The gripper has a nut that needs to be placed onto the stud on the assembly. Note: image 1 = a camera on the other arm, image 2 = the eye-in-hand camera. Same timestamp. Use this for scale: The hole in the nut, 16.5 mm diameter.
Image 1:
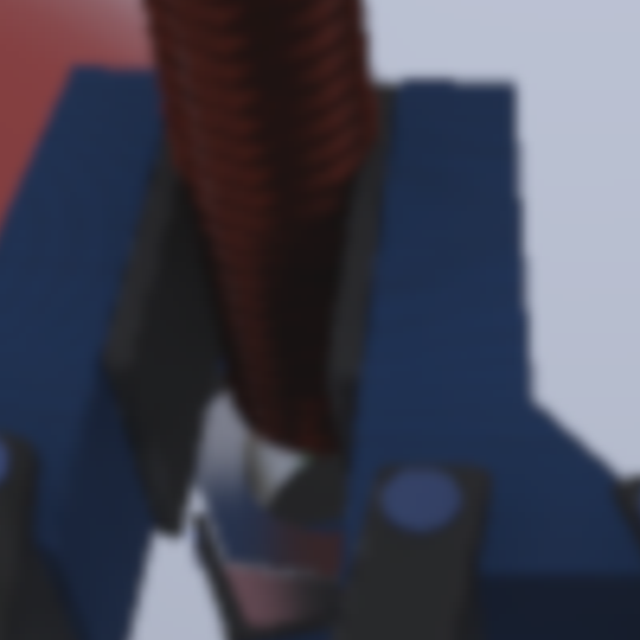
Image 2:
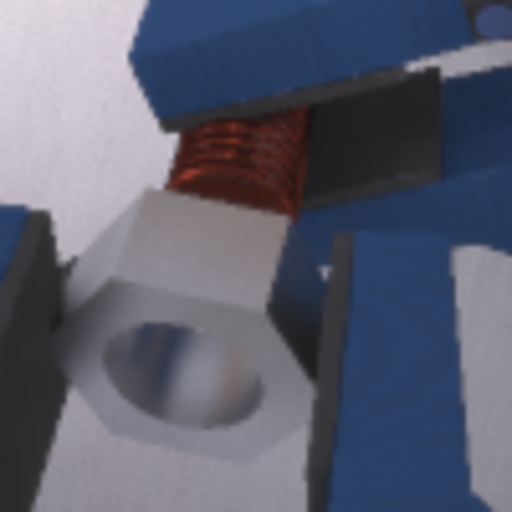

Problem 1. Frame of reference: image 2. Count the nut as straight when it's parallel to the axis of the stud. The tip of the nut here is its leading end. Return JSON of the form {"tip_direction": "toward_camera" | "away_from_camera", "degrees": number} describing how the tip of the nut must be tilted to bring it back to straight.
{"tip_direction": "away_from_camera", "degrees": 3}
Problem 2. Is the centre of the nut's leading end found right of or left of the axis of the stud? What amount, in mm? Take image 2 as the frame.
left, 0.1 mm
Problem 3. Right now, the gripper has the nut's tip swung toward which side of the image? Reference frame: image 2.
Right
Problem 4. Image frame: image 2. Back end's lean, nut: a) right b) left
b
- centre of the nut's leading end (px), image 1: (330, 456)
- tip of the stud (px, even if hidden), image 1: (318, 389)
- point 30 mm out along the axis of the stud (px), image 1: (351, 558)
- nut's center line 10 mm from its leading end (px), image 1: (343, 504)
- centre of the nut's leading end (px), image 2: (211, 284)
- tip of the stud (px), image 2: (227, 219)
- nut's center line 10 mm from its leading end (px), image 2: (190, 352)
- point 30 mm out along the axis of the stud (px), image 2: (184, 417)
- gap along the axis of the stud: 10.9 mm
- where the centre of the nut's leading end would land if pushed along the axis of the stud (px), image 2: (226, 219)
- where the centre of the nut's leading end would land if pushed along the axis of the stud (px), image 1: (317, 389)
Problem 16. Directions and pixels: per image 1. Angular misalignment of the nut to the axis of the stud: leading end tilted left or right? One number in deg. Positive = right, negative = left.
-2
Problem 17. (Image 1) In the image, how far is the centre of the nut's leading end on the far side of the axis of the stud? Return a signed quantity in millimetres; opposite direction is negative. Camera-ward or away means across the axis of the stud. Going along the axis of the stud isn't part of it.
0.1
